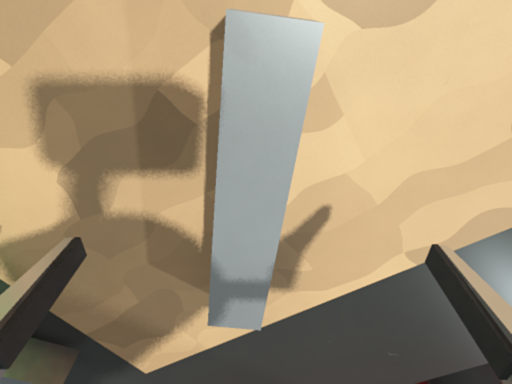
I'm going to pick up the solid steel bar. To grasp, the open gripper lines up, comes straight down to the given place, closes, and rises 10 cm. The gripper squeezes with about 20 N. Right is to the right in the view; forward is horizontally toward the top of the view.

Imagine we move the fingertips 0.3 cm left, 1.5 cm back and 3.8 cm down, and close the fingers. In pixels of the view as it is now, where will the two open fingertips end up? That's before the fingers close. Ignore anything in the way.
[133, 210] and [368, 215]

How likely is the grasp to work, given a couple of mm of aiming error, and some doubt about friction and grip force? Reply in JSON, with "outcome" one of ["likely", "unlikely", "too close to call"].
{"outcome": "likely"}

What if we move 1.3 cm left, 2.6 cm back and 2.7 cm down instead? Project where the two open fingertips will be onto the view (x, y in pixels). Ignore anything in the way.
[103, 248] and [346, 253]

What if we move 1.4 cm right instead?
[131, 246] and [475, 252]
